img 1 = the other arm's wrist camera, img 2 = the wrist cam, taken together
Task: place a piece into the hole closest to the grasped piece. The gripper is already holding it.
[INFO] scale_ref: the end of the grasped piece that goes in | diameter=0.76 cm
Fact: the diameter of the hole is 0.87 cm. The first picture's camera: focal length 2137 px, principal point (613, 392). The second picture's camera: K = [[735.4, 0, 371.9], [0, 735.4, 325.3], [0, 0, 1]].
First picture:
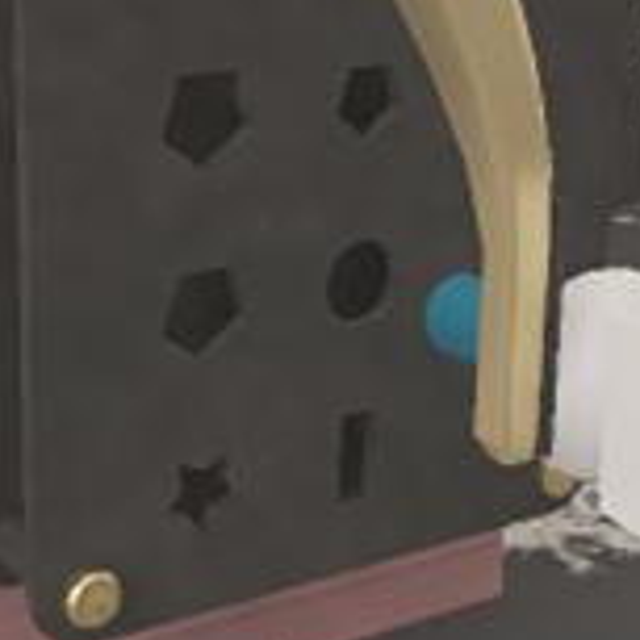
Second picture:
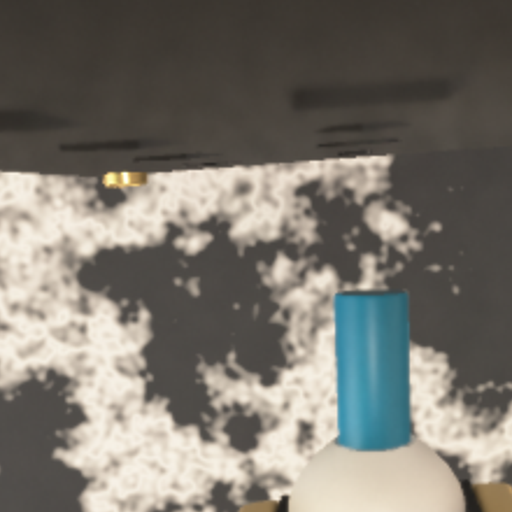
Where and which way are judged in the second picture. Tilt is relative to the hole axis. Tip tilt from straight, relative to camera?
3° away from the camera.
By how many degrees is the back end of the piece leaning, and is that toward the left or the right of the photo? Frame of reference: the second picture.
3°, toward the left.
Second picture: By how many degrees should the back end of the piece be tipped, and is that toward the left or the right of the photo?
3°, toward the right.
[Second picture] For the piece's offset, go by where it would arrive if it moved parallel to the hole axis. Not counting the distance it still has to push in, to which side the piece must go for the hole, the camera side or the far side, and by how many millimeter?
To the far side, 1.4 mm.
